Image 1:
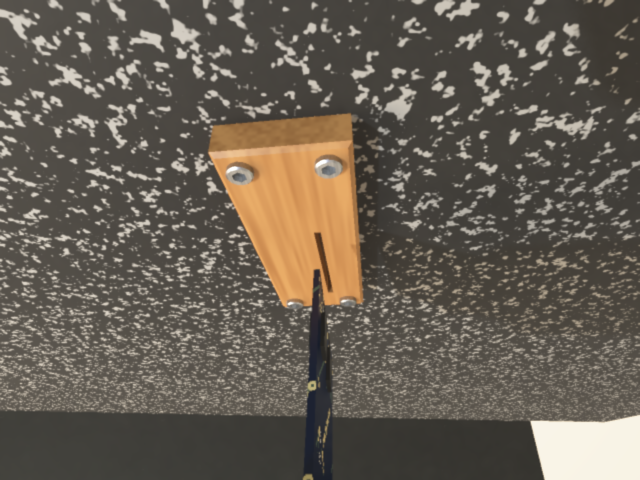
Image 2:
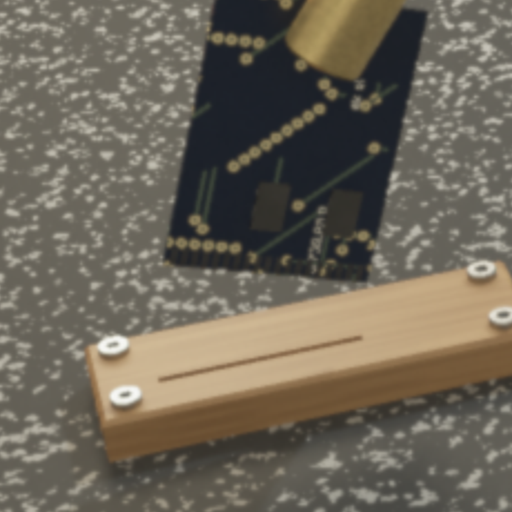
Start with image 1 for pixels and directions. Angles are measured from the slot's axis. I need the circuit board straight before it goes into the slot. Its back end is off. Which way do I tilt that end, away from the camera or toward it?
Away from the camera.
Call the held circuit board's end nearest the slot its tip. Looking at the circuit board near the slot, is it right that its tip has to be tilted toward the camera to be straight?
Yes
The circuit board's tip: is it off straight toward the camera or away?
Away, by 19°.
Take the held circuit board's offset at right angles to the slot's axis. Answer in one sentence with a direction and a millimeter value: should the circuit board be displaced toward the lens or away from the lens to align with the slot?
It should be displaced 3.5 mm away from the lens.
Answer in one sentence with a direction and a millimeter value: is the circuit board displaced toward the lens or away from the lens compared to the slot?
It is displaced 3.5 mm toward the lens.
